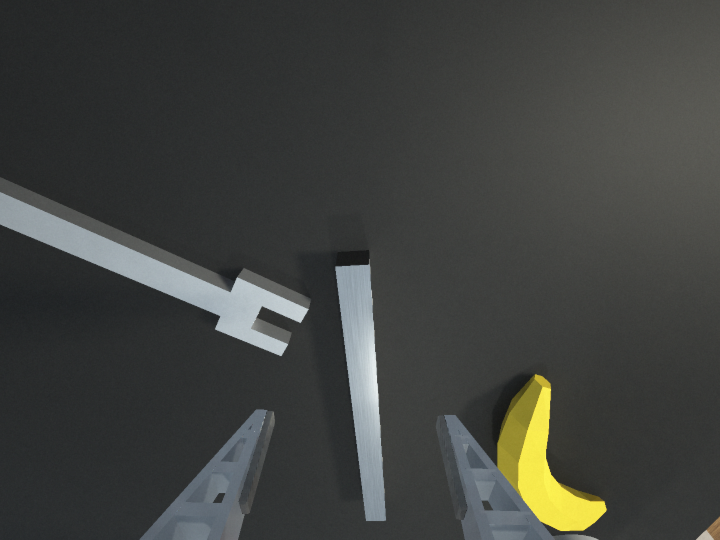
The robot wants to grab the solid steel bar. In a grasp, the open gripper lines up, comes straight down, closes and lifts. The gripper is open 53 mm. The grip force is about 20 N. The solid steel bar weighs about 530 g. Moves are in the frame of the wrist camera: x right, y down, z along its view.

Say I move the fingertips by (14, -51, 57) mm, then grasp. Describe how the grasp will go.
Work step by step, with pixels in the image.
Open fingertips: (331, 262) and (436, 265)
Their height above the table: 9 mm
Way in: clear.
The fingers overlap it by 8 mm from their tips.
Width at the pads: 16 mm
Once gripped, the pads press on it head-on.
Weight: about 530 g
Center of mass: (367, 416), 117 mm horizontally from the middle of where it's gripped
That's more twist than the pads can resist.
Answer: It swings in the fingers, since they grip too far from its center of mass.
